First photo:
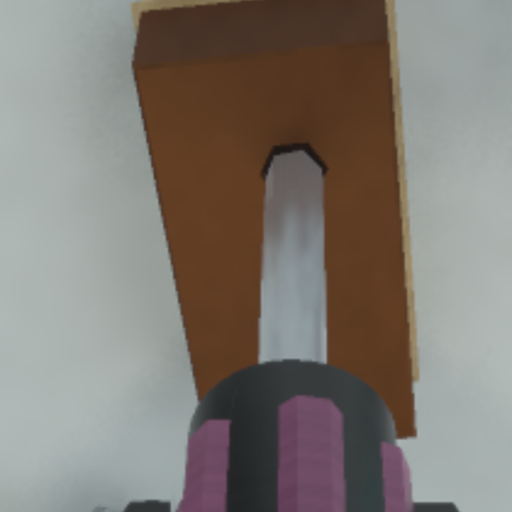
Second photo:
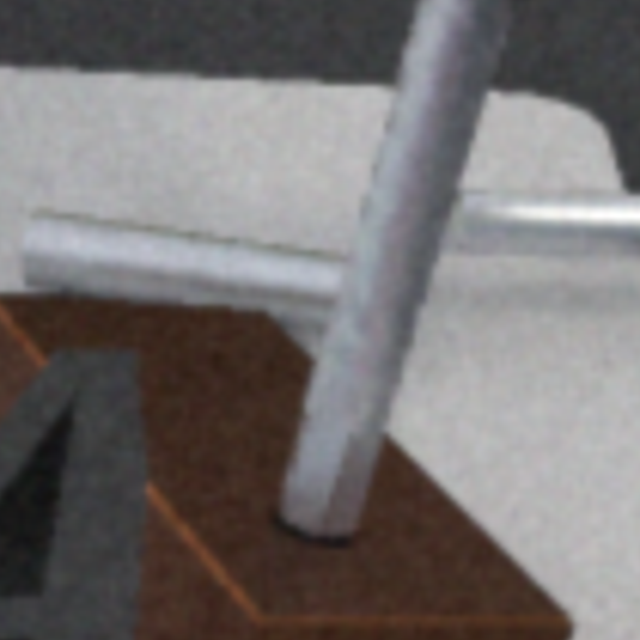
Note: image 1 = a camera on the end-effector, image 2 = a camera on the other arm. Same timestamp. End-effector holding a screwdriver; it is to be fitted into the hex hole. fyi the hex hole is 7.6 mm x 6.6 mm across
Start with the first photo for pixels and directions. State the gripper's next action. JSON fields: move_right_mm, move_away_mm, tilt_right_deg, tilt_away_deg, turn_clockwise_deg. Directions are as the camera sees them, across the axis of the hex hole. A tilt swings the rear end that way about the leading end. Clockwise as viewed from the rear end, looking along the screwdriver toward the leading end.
{"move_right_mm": 0.0, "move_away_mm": 0.0, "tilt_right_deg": 0, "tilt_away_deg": 0, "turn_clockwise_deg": 6}
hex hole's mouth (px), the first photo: (293, 171)
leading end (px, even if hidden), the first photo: (293, 173)
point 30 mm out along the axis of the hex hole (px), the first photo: (293, 309)
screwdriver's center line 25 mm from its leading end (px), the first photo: (293, 286)
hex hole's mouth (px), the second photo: (314, 525)
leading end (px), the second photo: (315, 520)
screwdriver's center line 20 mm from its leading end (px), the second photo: (377, 307)
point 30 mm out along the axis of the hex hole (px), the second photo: (409, 202)
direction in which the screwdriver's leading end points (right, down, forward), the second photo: [-0.28, 0.88, 0.39]
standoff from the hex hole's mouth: 0.5 mm
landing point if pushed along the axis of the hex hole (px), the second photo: (314, 525)
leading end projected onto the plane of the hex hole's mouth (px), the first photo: (293, 171)
